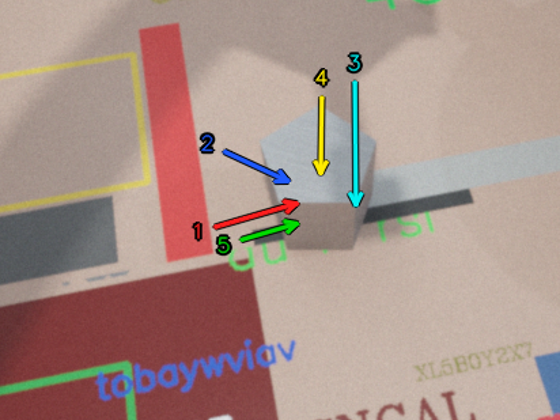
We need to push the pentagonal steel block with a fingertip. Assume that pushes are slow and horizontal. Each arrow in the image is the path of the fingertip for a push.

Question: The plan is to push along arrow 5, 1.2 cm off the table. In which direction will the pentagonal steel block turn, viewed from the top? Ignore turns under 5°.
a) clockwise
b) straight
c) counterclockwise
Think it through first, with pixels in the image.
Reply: The push goes from (241, 239) to (296, 223).
In the image, it goes mostly right.
The center of mass is at (319, 185). Projected to the push's height, it's at (320, 197).
The push's line passes below the center of mass.
Pushing right, below the center of mass, turns it counterclockwise.
Answer: c
